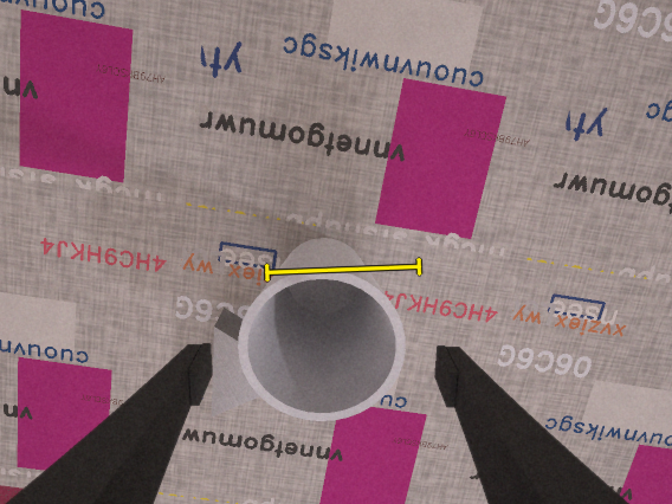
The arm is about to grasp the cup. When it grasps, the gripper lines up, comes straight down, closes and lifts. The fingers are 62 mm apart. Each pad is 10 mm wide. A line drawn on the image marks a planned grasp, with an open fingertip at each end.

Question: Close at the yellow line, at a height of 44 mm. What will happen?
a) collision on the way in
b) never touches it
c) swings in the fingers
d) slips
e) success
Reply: a
